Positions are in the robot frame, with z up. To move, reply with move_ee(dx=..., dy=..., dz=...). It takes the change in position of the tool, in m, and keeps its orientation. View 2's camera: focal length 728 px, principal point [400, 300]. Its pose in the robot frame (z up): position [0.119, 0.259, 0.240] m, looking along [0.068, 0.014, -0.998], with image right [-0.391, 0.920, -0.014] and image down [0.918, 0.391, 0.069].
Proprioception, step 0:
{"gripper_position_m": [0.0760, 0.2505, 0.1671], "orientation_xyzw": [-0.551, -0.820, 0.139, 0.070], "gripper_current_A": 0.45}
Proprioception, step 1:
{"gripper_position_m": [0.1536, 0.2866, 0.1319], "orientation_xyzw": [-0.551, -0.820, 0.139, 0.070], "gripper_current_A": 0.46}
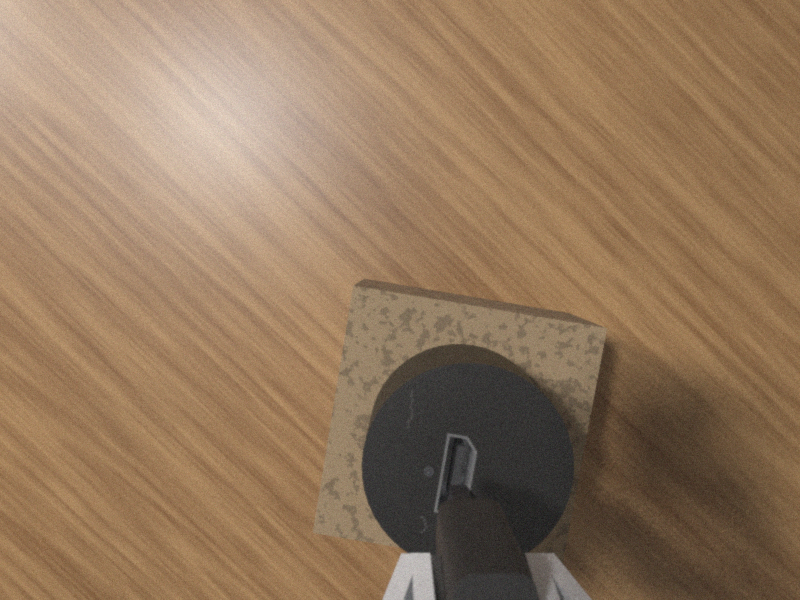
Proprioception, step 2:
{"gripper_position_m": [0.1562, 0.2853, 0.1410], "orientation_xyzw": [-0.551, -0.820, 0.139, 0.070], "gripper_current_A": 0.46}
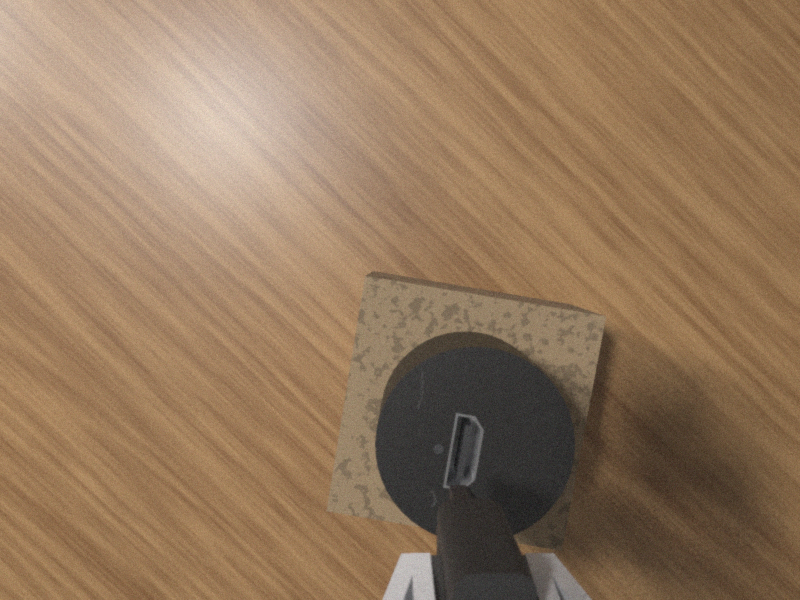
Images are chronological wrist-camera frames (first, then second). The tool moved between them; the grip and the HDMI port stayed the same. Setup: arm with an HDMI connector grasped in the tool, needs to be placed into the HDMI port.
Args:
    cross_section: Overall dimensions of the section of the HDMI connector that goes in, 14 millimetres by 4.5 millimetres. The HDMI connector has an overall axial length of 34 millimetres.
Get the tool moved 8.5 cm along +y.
move_ee(dx=0.0000, dy=0.0850, dz=0.0000)
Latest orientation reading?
[-0.551, -0.820, 0.139, 0.070]
